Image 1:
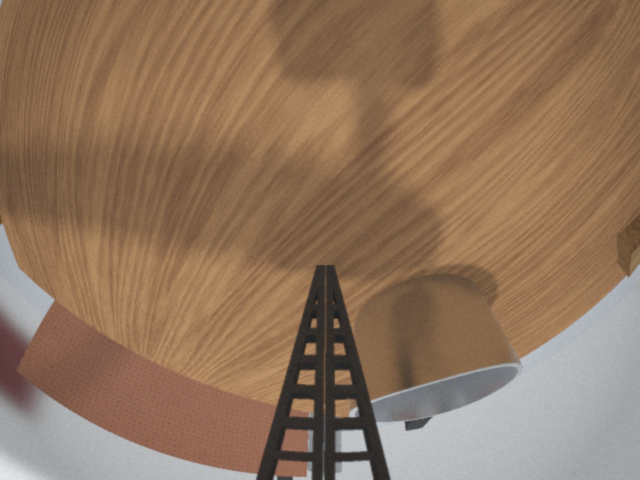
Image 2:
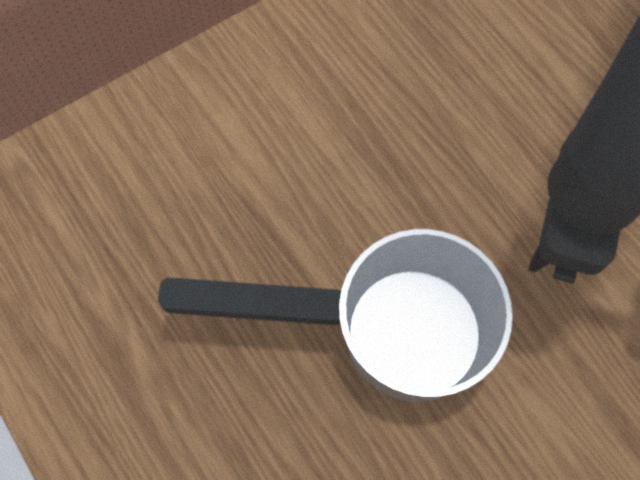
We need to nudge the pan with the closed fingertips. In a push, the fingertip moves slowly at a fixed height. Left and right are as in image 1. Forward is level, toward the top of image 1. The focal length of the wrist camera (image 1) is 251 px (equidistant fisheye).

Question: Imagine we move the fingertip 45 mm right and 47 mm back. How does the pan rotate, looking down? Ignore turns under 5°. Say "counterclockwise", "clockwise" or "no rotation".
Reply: no rotation

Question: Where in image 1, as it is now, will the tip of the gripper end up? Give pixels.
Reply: (394, 319)
